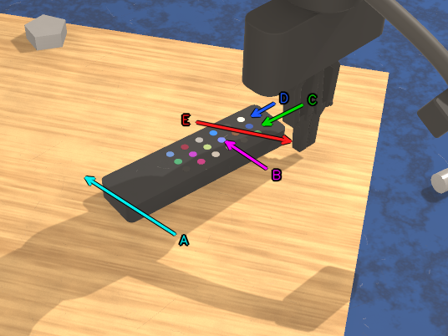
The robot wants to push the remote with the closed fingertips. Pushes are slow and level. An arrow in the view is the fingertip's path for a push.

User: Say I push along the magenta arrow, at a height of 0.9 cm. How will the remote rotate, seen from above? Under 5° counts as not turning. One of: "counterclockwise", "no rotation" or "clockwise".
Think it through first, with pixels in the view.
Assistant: The push goes from (266, 168) to (226, 142).
In the view, it goes mostly left.
The center of mass is at (196, 160).
The push's line passes above the center of mass.
Pushing left, above the center of mass, turns it counterclockwise.
Answer: counterclockwise
